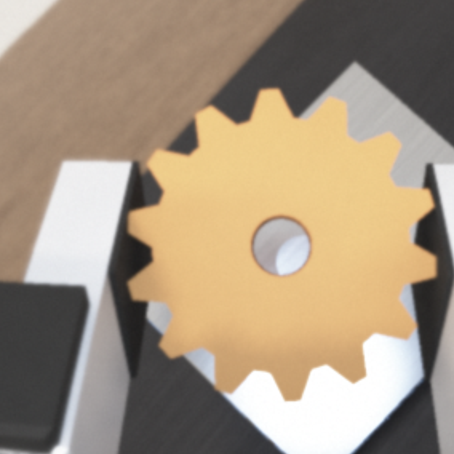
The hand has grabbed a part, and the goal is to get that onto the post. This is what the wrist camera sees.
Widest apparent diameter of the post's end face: 53 px
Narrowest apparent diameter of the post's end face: 52 px
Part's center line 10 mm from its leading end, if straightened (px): (278, 235)
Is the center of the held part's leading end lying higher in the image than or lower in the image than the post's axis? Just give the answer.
Higher
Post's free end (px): (302, 261)
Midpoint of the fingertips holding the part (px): (282, 219)
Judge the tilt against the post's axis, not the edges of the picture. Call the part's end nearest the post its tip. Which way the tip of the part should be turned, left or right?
It should be turned to the right.
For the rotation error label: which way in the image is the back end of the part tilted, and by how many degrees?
Right, 2°
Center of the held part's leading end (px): (281, 246)
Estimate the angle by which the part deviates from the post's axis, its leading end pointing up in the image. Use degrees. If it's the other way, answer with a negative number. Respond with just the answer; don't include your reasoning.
9
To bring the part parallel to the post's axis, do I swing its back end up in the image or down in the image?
Up
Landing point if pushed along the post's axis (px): (282, 250)
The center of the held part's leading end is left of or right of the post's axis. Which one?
Left
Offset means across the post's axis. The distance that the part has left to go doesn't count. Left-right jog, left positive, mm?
-3 mm
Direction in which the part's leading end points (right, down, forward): [0.02, 0.15, 0.99]
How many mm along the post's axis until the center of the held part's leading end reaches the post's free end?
Hard to tell from nearly end-on: about 0 to 13 mm. A side view would settle it.
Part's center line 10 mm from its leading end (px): (281, 245)
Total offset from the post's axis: 4 mm
